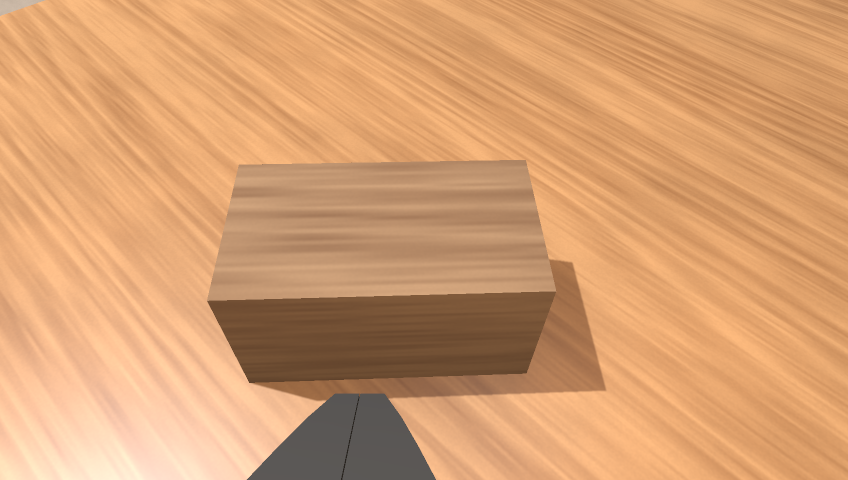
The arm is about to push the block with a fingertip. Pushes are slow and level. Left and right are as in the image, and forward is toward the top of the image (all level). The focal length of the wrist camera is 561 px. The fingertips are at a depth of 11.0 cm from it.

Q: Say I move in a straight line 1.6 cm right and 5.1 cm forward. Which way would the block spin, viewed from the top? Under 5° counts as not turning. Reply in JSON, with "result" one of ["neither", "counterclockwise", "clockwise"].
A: {"result": "counterclockwise"}

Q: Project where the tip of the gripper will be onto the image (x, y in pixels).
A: [436, 227]

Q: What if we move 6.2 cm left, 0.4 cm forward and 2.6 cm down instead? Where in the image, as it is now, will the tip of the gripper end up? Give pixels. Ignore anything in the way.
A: [105, 446]

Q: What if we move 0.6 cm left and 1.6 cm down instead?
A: [337, 451]
